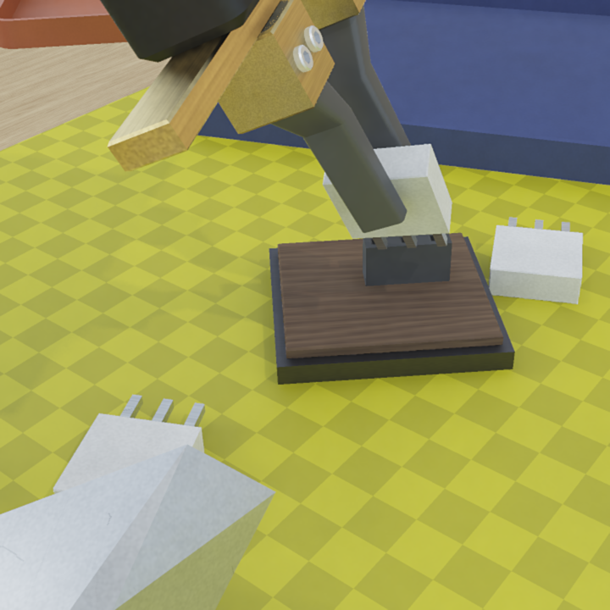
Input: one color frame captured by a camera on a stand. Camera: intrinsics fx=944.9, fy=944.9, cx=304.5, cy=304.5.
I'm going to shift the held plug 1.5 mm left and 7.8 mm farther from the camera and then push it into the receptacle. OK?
Not yet. Swing the held plug's upper end 15 degrees right and 28 degrees farther from the camera, pivoting on its tip. Turn it 17 degrees counterclockwise, as seen from its upper end. Then make that move, and slide it straight in.
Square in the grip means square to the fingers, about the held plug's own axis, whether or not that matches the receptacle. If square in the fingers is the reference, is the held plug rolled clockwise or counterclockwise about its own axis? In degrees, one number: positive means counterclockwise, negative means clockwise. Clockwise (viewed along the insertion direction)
1
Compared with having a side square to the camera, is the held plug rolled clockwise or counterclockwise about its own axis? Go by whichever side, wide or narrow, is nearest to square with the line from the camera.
Clockwise
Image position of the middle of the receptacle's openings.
(407, 238)
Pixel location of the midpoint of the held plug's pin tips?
(412, 243)
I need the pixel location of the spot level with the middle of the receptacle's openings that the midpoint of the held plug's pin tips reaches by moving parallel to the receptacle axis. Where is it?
(411, 253)
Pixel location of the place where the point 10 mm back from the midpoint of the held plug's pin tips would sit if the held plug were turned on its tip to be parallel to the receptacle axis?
(413, 210)
